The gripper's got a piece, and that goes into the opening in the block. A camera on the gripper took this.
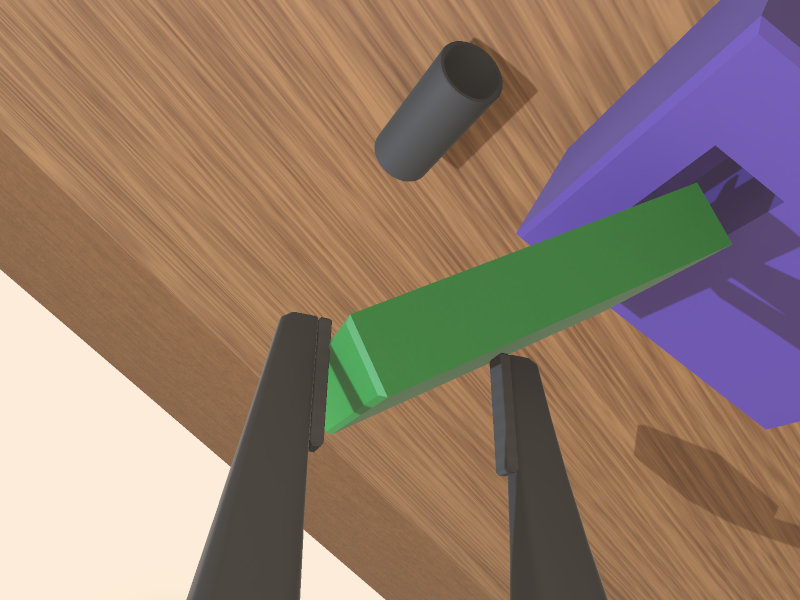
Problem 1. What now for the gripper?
Tilt the piece's rear end 31° right and 8° away from the camera, pivoting on its leading end. Shift the piece 2.3 mm towards the camera. Then guide it straight in.
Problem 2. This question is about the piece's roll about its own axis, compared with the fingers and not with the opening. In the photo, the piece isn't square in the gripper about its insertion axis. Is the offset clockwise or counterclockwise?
Counterclockwise
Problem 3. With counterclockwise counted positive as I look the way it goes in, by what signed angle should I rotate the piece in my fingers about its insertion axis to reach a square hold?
-11°
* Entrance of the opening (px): (662, 230)
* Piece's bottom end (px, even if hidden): (647, 254)
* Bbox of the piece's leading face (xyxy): [584, 187, 729, 306]
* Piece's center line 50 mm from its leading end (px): (444, 339)
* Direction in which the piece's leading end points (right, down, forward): [0.86, -0.33, 0.38]
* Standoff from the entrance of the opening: 5.5 mm
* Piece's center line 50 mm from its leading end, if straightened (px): (557, 453)
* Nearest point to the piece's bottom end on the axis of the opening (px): (655, 248)
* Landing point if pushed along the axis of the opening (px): (654, 236)
